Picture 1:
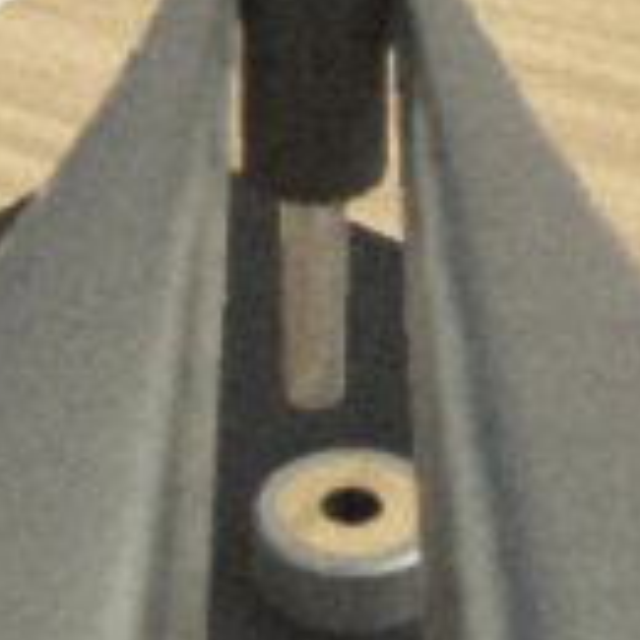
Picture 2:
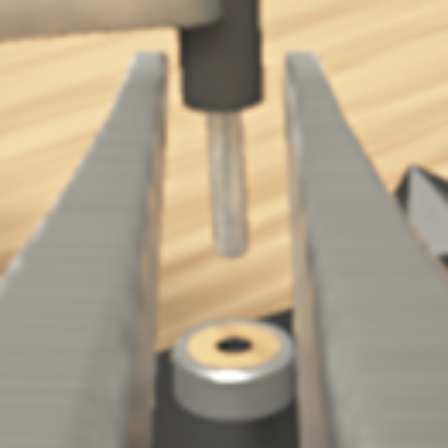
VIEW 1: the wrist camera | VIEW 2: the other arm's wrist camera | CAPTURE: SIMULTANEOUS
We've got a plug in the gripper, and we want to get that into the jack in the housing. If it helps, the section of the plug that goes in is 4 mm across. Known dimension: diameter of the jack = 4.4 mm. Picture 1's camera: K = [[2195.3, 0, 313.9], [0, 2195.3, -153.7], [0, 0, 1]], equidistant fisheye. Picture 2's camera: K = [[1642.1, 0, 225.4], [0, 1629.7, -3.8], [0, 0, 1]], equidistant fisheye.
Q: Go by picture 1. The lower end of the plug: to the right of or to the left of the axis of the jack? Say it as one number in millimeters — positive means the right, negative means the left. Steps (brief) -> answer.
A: Tip at (313, 396), jack at (351, 506)
Gap along the axis ≈ 10.1 mm
Pushed straight in, it lands at (314, 513)
Its miss has a component of 37.7 px to the left
Scale that way ≈ 14.78 px/mm
Offset = 37.7 / 14.78 = 2.6 mm
So: -2.6

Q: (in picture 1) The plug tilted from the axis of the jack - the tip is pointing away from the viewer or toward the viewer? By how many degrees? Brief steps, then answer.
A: If it were straight, the plug would be seen about 53° from end-on
It's seen about 51° from end-on
Its upper end leans 53 - 51 = 2° toward the viewer, so its tip points away from the viewer
So: 2 degrees away
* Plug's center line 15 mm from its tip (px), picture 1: (314, 206)
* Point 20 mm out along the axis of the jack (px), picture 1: (354, 264)
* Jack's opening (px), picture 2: (234, 345)
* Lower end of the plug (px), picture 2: (232, 253)
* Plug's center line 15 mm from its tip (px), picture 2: (224, 126)
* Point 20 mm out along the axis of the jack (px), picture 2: (230, 180)
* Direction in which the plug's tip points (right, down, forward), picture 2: [0.05, 0.96, 0.28]
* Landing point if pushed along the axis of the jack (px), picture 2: (234, 334)

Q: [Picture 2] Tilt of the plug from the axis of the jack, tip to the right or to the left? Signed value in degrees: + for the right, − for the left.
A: 2

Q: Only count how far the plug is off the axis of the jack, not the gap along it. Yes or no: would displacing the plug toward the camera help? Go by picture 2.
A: Yes

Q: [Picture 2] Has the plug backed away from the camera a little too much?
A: Yes
